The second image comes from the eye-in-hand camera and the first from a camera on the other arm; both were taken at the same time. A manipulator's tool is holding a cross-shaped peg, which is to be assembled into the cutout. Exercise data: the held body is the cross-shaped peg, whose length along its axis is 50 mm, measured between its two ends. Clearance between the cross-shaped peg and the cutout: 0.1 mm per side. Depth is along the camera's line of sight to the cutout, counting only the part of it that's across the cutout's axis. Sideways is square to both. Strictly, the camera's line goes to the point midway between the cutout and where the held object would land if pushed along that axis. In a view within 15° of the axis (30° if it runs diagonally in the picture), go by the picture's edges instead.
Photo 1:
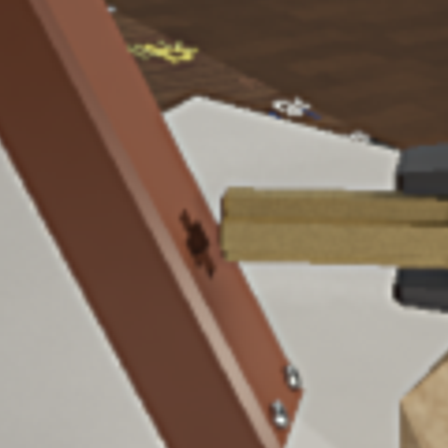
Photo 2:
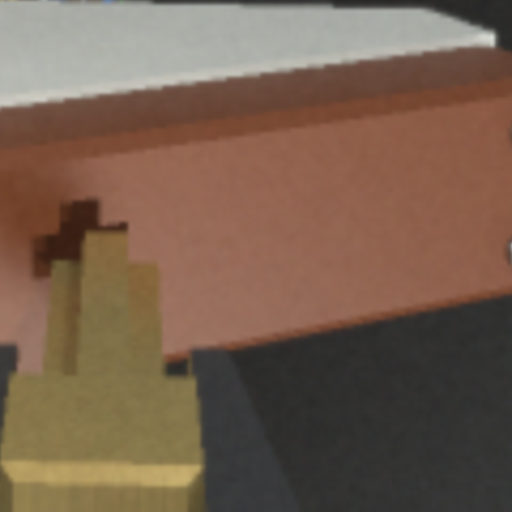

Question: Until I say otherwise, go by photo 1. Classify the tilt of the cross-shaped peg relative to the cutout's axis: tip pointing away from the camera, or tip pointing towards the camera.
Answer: Towards
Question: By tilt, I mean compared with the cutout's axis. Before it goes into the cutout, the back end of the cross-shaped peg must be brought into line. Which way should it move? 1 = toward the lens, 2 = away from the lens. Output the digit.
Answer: 1
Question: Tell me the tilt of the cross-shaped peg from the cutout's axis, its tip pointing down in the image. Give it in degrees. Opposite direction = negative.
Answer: -23.9
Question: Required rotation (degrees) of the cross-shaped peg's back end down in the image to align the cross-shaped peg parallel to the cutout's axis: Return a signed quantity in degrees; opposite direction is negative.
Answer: -23.9
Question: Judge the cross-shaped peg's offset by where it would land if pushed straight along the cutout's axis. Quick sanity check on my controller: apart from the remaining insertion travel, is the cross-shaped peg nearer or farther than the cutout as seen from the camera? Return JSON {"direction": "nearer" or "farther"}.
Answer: {"direction": "farther"}
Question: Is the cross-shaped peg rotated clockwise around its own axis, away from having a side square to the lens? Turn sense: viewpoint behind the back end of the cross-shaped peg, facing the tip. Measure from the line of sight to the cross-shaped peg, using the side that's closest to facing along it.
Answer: No
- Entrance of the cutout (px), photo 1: (197, 243)
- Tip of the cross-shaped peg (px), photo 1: (222, 224)
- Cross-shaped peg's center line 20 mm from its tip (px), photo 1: (365, 227)
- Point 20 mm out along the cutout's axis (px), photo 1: (326, 189)
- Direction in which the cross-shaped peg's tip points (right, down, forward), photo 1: [-0.98, -0.04, 0.21]
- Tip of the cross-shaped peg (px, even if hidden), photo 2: (105, 279)
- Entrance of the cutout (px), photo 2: (80, 250)
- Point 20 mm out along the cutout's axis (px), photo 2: (177, 324)
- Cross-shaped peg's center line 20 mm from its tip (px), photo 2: (103, 372)
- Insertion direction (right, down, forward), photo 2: [-0.43, -0.19, 0.88]
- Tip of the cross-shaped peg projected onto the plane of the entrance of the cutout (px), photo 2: (87, 266)
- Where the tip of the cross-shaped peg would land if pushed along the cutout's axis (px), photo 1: (197, 234)
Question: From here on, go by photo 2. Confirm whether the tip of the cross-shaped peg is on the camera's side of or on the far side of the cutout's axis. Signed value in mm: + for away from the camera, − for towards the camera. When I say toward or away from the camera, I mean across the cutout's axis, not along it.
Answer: +1.6
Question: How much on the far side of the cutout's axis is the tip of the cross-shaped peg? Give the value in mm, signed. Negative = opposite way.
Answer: +1.6
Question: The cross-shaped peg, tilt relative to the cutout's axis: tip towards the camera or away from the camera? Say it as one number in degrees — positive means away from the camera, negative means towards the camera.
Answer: +18.3
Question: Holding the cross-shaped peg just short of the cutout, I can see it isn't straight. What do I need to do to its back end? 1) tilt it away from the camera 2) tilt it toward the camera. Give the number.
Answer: 1
